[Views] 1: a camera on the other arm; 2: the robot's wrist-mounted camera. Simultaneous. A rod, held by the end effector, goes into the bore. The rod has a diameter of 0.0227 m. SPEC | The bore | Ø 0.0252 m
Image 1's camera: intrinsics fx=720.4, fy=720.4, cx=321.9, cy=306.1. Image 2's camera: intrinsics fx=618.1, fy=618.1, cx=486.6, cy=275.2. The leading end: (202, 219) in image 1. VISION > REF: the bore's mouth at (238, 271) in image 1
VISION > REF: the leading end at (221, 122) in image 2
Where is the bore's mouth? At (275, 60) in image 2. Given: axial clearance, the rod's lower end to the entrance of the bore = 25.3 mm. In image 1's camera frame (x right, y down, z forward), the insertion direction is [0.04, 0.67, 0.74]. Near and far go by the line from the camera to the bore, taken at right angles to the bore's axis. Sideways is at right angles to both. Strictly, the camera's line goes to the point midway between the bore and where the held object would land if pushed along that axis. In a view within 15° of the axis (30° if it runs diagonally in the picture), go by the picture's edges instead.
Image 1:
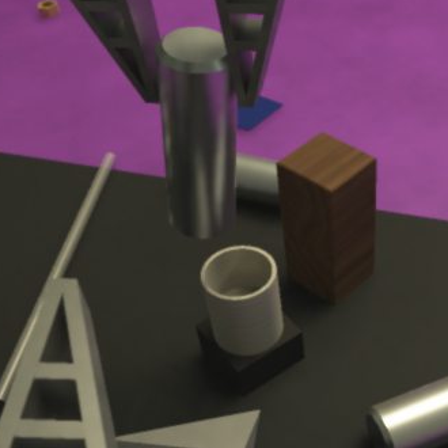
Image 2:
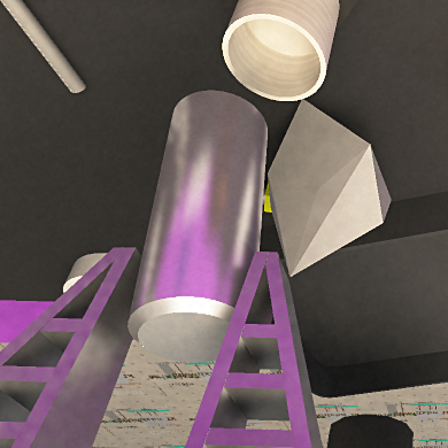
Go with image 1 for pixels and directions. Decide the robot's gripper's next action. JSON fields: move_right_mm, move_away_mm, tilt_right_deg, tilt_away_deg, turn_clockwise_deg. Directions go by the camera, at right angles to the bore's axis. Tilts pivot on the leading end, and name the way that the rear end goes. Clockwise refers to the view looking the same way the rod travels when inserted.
{"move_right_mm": 9.1, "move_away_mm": -2.8, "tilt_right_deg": -7, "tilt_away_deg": 3, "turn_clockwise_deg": 0}
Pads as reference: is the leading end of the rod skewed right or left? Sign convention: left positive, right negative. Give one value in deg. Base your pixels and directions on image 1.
11
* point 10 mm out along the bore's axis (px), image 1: (235, 252)
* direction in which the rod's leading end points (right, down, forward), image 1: [-0.10, 0.65, 0.76]
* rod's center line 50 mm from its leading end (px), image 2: (200, 274)
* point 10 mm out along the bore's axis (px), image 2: (268, 82)
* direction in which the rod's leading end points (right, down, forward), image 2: [-0.16, -0.79, 0.59]
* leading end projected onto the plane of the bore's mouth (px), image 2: (242, 64)
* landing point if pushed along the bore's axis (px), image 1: (213, 271)
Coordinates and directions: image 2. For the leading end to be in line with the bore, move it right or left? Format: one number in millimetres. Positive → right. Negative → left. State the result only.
7.6
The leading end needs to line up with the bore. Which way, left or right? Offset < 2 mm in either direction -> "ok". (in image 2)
right
